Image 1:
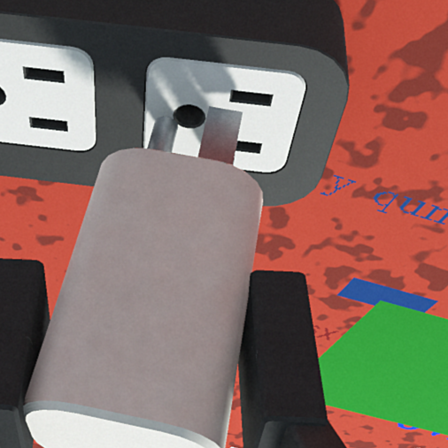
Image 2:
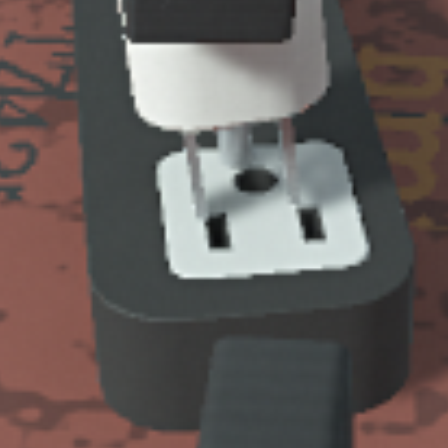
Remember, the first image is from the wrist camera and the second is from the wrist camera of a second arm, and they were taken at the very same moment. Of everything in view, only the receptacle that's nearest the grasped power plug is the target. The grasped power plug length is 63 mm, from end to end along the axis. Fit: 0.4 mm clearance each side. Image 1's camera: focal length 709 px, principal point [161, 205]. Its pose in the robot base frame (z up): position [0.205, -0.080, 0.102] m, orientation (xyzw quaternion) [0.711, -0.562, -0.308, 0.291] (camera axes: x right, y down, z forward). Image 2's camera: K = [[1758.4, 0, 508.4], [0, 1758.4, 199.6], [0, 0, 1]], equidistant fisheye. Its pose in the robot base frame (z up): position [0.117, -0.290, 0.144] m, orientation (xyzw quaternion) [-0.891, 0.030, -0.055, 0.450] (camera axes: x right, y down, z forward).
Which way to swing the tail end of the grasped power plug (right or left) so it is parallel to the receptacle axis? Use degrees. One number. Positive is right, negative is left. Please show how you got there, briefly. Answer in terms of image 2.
Tip at [242, 183]
20 mm back along its center line: [225, 54]
If it were straight, that would be at [240, 59]
The difference has a component of 14.7 px left
At about 7.57 px/mm, that's 14.7 / 7.57 = 1.9 mm
Its tail end leans asin(1.9 / 20) = 5° that way, so its tip points right
Answer: +5
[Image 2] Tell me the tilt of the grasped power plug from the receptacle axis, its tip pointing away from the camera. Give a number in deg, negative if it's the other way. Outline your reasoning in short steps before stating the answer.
Tip at [242, 183]
20 mm back along its center line: [225, 54]
If it were straight, that would be at [240, 59]
The difference has a component of 6.4 px farther from the camera
At about 4.0 px/mm, that's 6.4 / 4.0 = 1.6 mm
Its tail end leans asin(1.6 / 20) = 5° that way, so its tip points closer to the camera
Answer: -5
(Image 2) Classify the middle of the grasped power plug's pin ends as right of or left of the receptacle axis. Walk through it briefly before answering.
Tip at [242, 183], receptacle at [260, 205]
Gap along the axis ≈ 0.9 mm
Pushed straight in, it lands at [242, 188]
Its miss has a component of 17.1 px left
Scale that way ≈ 7.27 px/mm
Offset = 17.1 / 7.27 = 2.4 mm
Answer: left
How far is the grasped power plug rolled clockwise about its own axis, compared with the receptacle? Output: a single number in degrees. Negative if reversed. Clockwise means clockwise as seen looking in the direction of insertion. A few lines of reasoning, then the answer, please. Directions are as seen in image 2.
Across its tip, its midline runs from [191, 191] to [293, 174]
Matched to the receptacle, that would run from [191, 191] to [293, 175]
So it's rolled about 1° counterclockwise
Answer: -1
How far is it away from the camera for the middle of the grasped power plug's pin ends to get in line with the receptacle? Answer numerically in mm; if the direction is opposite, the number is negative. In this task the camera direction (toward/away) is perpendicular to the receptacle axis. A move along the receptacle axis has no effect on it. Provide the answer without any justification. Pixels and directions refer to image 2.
-4.0
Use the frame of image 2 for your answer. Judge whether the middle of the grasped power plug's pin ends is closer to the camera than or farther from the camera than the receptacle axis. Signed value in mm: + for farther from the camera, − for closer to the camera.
+4.0
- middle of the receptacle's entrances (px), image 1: [219, 120]
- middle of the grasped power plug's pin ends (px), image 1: [196, 128]
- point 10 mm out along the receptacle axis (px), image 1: [216, 157]
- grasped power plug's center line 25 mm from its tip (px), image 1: [171, 234]
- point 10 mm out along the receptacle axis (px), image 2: [259, 145]
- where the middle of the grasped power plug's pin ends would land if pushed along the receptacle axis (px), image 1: [196, 124]
